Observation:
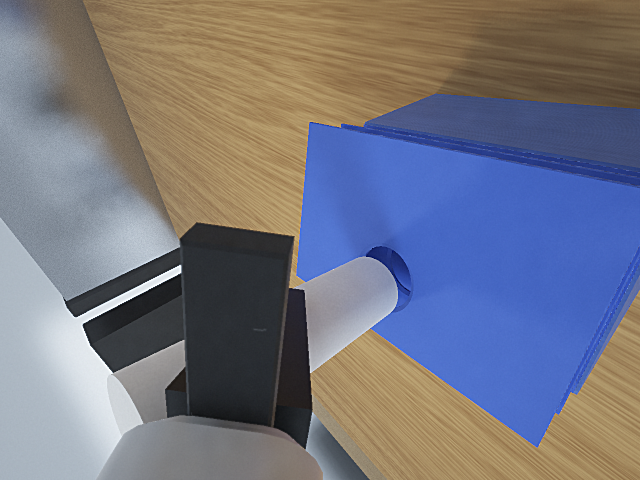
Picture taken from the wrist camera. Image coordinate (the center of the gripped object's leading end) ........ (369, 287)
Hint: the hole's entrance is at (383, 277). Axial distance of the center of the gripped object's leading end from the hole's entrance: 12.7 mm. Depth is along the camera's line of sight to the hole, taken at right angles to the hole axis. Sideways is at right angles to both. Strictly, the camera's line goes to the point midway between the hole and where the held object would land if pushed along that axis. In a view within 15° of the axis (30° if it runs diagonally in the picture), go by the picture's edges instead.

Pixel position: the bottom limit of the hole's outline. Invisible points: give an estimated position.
(395, 307)

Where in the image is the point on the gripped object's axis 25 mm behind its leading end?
(334, 308)

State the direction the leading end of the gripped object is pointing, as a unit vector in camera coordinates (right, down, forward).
[0.66, -0.24, 0.71]

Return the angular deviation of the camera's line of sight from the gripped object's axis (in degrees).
40.7

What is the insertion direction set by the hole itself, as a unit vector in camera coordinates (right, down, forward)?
[0.76, -0.18, 0.63]

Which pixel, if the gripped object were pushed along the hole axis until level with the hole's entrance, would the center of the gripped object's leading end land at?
(387, 279)

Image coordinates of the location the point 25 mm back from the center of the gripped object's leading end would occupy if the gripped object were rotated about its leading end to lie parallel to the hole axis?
(327, 303)

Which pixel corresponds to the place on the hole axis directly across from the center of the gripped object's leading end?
(364, 284)

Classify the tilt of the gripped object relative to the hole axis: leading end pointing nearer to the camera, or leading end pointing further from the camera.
Further

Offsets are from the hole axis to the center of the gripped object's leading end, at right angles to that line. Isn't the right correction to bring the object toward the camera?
No

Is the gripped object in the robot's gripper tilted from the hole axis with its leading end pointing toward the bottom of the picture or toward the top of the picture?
Up

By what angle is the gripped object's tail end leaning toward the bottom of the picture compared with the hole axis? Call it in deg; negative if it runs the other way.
6.1

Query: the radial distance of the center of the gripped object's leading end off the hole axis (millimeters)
3.0
